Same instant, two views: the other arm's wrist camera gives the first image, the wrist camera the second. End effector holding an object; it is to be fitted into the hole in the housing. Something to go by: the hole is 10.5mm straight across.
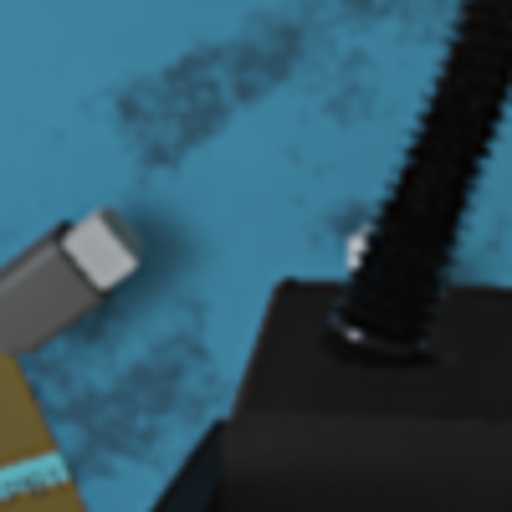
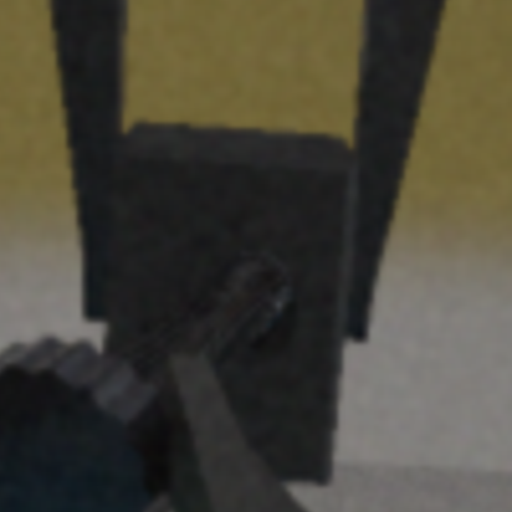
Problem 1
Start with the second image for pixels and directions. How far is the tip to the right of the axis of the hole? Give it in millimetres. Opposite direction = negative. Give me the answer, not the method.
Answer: 1.7

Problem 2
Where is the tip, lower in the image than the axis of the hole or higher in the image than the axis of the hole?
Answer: higher

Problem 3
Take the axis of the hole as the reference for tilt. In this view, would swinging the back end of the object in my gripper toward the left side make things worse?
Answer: Yes

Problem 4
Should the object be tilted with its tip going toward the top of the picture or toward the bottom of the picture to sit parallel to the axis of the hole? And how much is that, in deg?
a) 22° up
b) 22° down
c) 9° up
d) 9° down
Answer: d

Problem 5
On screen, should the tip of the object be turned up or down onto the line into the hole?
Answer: down
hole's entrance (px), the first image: (390, 343)
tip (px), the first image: (374, 339)
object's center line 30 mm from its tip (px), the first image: (490, 45)
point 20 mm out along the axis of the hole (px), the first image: (397, 143)
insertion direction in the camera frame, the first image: [-0.02, 0.90, 0.43]
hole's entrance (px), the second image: (242, 313)
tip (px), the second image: (256, 284)
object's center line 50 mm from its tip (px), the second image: (87, 434)
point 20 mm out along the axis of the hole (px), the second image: (240, 347)
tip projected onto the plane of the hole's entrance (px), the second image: (256, 281)
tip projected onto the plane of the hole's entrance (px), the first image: (373, 357)
